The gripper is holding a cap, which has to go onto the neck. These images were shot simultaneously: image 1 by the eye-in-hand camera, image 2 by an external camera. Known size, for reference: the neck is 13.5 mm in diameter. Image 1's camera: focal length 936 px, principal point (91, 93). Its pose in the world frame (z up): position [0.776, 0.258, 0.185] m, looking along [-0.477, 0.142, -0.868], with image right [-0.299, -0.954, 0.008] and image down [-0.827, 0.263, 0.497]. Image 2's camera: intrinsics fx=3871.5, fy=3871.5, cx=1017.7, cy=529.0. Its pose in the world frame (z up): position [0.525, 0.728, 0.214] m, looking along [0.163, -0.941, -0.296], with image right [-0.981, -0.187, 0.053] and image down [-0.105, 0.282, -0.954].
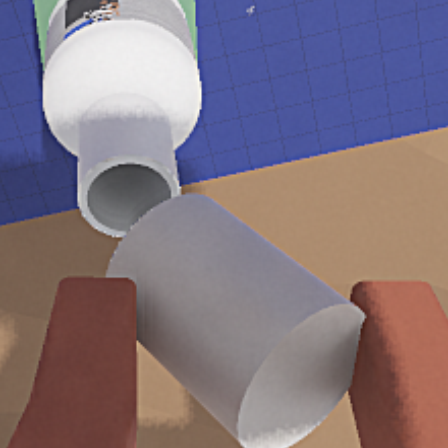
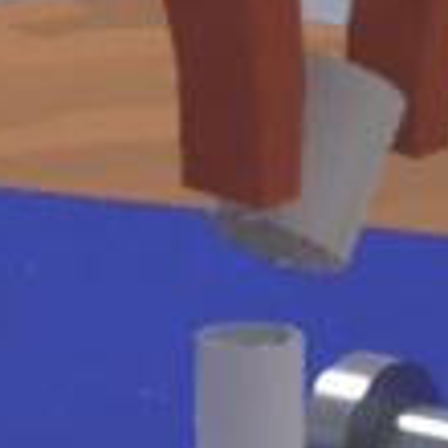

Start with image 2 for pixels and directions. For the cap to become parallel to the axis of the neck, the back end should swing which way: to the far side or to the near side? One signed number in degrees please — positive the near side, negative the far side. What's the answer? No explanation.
28
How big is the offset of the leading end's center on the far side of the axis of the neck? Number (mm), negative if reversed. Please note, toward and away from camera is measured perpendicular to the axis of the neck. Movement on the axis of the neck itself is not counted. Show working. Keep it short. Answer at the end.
Image 2: leading end at (275, 244), neck at (249, 334)
Image 1: leading end at (165, 259), neck at (129, 198)
Let g be the gap along the axis, d the offset away from image 2's camera, and s the offset to the right in image 2
s ≈ 3.3 mm
In image 2 it looks 11.4 mm out along the axis: 0.97 g + 0.25 d = 11.4
In image 1 it looks 3.9 mm across the axis (right is positive): 0.83 d + 0.56 s = 3.9
Solving: g = 11.1 mm, d = 2.5 mm
Final answer: 2.5
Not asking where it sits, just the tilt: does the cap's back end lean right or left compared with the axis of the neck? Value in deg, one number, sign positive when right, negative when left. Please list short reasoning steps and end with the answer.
Leading end at (275, 244)
20 mm back along its center line: (328, 102)
If it were straight, that would be at (274, 89)
The difference has a component of 54.3 px right
At about 8.0 px/mm, that's 54.3 / 8.0 = 6.8 mm
Its back end leans asin(6.8 / 20) = 20° that way, so its leading end points left
Final answer: 20
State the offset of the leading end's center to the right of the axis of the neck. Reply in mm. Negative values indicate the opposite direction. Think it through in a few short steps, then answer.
Leading end at (275, 244), neck at (249, 334)
Gap along the axis ≈ 11.2 mm
Pushed straight on, it lands at (275, 329)
Its miss has a component of 25.9 px right
Scale that way ≈ 7.97 px/mm
Offset = 25.9 / 7.97 = 3.2 mm
Final answer: 3.2
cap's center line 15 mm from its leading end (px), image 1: (250, 332)
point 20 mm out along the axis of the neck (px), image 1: (136, 304)
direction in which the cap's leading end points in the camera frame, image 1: [-0.56, -0.40, 0.72]
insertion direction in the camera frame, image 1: [-0.01, -0.50, 0.87]
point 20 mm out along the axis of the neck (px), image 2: (248, 180)
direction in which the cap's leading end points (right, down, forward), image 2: [-0.30, 0.93, -0.23]
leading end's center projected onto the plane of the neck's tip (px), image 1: (159, 204)
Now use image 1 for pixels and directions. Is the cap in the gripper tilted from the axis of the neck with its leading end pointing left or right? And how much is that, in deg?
33° left
